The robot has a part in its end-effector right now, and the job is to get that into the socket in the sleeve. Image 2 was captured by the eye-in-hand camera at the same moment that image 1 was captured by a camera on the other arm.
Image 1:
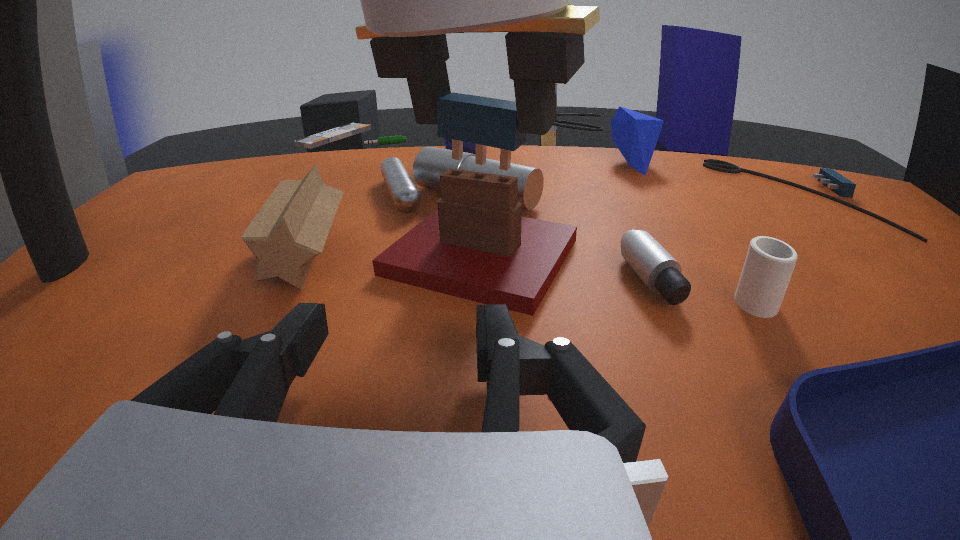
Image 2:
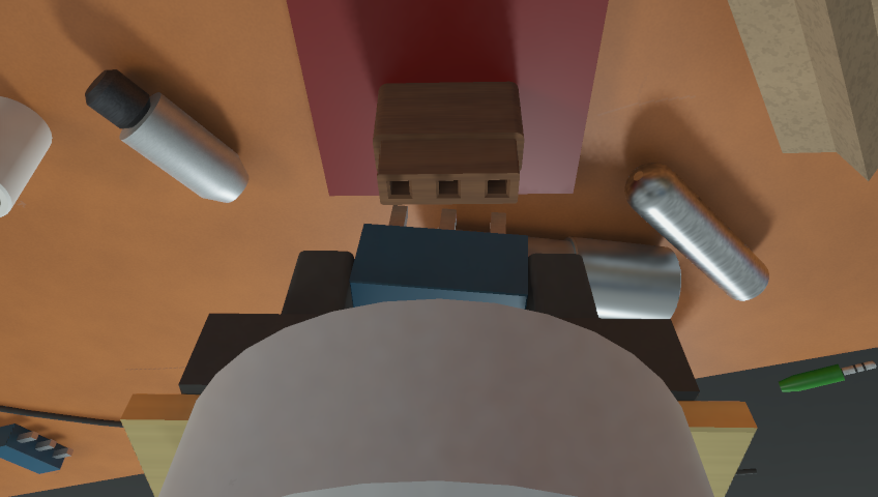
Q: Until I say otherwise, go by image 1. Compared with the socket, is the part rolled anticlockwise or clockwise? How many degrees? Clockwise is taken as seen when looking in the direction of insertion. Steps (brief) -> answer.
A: Across its leading end, its midline runs from [454, 157] to [508, 169]
Matched to the socket, that would run from [453, 157] to [509, 168]
So it's rolled about 2° clockwise
Answer: Clockwise, 2°
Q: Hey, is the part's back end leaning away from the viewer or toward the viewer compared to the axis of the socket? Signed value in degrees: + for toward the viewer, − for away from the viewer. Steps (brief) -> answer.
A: Leading end at [480, 163]
20 mm back along its center line: [481, 121]
If it were straight, that would be at [479, 120]
The difference has a component of 1.0 px toward the viewer
At about 0.49 px/mm, that's 1.0 / 0.49 = 2.0 mm
Its back end leans asin(2.0 / 20) = 6° that way, so its leading end points away from the viewer
Answer: 6
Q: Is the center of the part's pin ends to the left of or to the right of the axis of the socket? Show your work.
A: Leading end at [480, 163], socket at [478, 176]
Gap along the axis ≈ 5.2 mm
Pushed straight in, it lands at [480, 173]
Its miss has a component of 2.9 px to the right
Scale that way ≈ 2.21 px/mm
Offset = 2.9 / 2.21 = 1.3 mm
Answer: Right
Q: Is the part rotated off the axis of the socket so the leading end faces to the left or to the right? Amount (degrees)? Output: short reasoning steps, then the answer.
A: Leading end at [480, 163]
20 mm back along its center line: [481, 121]
If it were straight, that would be at [479, 120]
The difference has a component of 2.1 px to the right
At about 2.3 px/mm, that's 2.1 / 2.3 = 0.9 mm
Its back end leans asin(0.9 / 20) = 3° that way, so its leading end points to the left
Answer: Left, 3°
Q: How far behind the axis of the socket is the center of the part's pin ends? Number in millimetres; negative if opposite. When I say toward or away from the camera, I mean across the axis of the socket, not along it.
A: 3.2
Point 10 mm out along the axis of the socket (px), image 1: [477, 155]
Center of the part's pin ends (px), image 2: [449, 214]
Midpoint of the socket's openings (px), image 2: [448, 189]
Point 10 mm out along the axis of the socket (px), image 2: [448, 219]
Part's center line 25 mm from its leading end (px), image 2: [439, 292]
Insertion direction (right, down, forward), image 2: [0.01, -0.76, 0.65]
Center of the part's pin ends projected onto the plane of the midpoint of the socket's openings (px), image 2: [449, 199]
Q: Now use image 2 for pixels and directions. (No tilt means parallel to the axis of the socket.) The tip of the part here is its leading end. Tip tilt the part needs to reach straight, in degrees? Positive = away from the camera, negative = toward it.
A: -4°
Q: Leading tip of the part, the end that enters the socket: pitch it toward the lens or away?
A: Toward the lens
